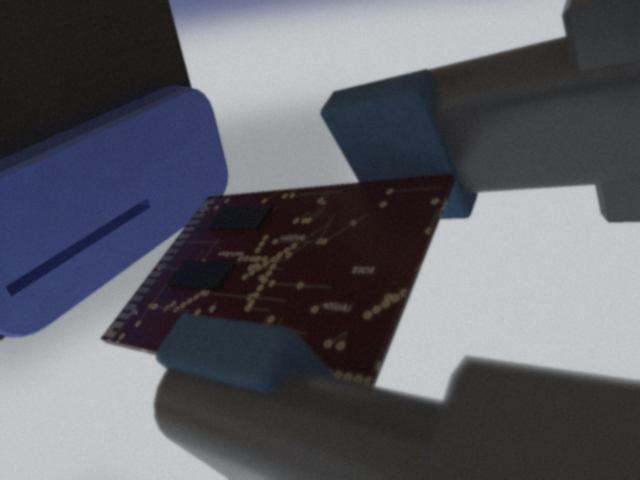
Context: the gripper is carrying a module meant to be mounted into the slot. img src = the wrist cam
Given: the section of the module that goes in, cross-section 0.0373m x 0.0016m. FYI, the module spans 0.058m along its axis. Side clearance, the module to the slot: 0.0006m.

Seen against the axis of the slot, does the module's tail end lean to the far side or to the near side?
near side
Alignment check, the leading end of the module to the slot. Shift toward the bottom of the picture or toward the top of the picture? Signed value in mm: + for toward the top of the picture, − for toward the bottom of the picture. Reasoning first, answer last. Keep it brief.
Tip at x=161, y=263, slot at x=86, y=242
Gap along the axis ≈ 25.7 mm
Pushed straight in, it lands at x=84, y=236
Its miss has a component of 4.3 px toward the top of the picture
Scale that way ≈ 4.4 px/mm
Offset = 4.3 / 4.4 = 1.0 mm
Answer: -1.0
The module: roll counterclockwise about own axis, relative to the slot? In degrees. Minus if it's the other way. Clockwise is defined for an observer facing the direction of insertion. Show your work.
Across its tip, its midline runs from x=102, y=340 to x=209, y=199
Matched to the slot, that would run from x=84, y=321 to x=221, y=217
So it's rolled about 16° counterclockwise
Answer: 16
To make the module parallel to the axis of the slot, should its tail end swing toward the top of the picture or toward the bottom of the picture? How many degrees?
down, 9°
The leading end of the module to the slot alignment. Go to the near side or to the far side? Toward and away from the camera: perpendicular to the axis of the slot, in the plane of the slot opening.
far side
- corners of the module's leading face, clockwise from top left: x=207, y=196, x=211, y=201, x=105, y=343, x=99, y=338
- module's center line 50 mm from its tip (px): x=367, y=271
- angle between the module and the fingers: 0°
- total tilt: 15°
